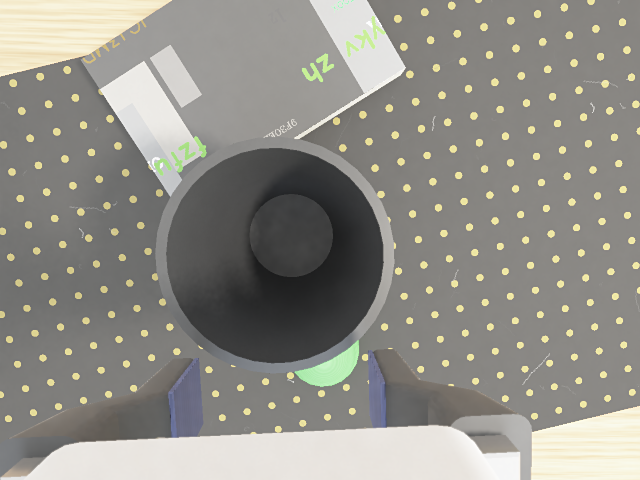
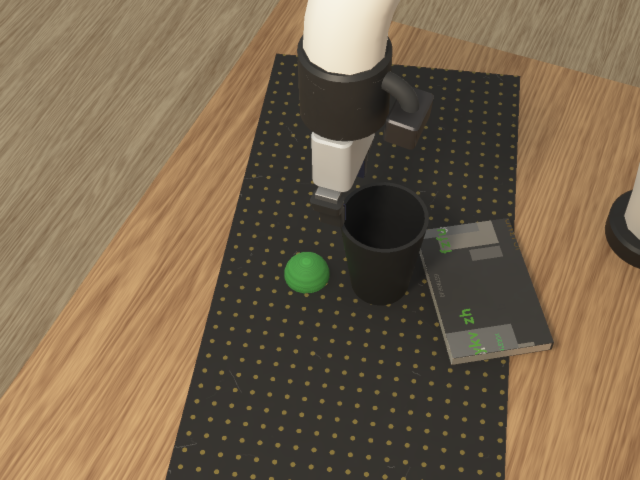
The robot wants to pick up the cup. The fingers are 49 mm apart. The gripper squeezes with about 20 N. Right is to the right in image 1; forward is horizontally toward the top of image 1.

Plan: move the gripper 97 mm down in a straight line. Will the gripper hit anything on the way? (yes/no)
yes
